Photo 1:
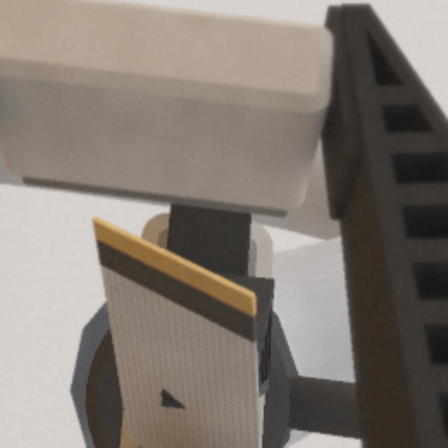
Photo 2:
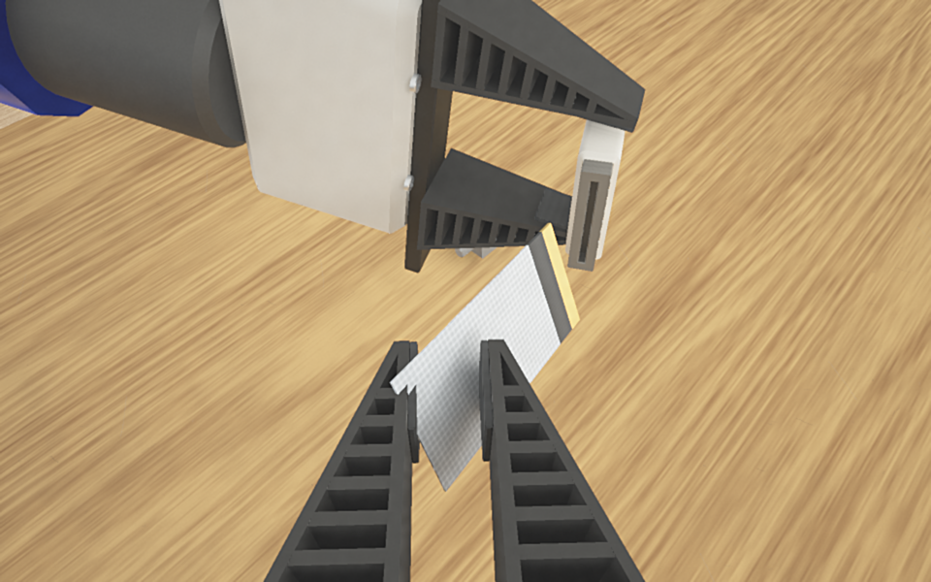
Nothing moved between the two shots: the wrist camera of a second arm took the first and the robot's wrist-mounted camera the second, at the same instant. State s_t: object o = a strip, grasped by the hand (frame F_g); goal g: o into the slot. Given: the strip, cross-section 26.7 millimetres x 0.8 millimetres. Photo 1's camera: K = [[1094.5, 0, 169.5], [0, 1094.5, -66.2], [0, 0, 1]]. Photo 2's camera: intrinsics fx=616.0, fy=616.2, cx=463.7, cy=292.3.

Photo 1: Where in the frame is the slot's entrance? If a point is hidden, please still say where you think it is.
(157, 173)

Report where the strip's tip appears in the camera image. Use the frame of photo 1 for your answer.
(170, 255)

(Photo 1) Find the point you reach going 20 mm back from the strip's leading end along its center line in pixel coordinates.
(179, 343)

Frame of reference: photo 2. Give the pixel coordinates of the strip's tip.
(564, 273)

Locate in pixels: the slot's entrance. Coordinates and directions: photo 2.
(587, 225)

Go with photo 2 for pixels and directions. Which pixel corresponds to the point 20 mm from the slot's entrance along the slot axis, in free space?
(576, 280)

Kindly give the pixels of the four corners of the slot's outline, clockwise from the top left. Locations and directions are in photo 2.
(590, 181), (598, 182), (584, 263), (577, 262)

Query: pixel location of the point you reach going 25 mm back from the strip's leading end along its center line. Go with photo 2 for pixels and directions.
(509, 336)

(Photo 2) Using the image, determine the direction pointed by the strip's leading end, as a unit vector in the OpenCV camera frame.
[0.56, -0.55, 0.62]

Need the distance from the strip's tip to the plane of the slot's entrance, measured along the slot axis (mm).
20.3

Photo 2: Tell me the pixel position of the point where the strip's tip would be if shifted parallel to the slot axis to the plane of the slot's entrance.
(576, 217)

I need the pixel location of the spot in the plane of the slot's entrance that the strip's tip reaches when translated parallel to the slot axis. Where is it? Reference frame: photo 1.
(170, 198)

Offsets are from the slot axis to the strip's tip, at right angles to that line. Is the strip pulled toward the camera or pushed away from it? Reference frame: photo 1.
pulled

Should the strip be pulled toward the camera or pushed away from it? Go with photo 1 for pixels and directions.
pushed

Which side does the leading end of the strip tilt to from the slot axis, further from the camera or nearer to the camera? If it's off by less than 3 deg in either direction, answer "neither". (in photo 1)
further

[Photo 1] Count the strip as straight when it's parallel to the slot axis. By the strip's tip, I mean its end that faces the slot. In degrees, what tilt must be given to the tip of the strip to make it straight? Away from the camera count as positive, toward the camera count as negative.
-20°

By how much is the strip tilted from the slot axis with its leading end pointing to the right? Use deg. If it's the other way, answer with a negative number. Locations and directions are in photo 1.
-4

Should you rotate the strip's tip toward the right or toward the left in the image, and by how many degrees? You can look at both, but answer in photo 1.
Toward the right, 4°

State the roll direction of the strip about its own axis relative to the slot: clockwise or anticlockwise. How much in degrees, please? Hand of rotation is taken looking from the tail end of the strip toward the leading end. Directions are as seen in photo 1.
25 deg anticlockwise

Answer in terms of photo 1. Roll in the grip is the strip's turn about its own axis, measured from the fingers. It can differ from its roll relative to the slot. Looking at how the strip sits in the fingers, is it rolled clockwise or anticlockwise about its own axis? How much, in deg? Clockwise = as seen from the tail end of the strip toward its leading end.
24 deg anticlockwise

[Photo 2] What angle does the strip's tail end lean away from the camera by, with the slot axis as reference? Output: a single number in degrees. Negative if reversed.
-6

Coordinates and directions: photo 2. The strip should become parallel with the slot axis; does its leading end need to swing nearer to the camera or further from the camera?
nearer
